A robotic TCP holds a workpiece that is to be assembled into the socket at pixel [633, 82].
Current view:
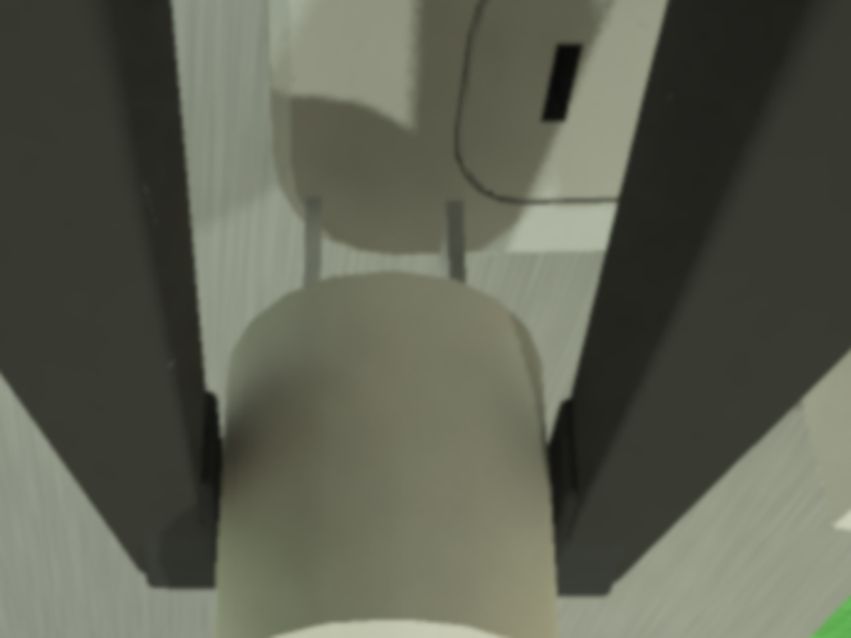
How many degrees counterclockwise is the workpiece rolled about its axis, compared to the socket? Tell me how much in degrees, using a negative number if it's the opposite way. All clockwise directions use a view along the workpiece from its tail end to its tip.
0
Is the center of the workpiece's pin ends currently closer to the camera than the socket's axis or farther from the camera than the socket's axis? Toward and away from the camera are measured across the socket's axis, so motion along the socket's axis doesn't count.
Farther
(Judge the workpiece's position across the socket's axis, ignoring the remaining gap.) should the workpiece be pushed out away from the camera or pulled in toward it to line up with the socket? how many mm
pulled in toward the camera, 3.3 mm
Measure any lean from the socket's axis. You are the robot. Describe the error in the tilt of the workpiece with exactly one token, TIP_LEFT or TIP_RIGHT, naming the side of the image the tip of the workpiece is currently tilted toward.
TIP_RIGHT
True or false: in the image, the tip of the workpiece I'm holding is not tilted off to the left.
True
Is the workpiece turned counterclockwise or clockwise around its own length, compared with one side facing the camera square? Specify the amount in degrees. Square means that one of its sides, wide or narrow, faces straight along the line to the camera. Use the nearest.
4° clockwise
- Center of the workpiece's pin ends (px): (382, 224)
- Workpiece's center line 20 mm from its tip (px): (383, 400)
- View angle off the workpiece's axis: 42°
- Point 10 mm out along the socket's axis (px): (651, 168)
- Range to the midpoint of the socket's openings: 12.6 cm
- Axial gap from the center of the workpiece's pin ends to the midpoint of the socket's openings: 4.4 mm
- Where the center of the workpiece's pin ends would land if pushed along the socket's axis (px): (378, 189)
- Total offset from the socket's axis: 23.8 mm
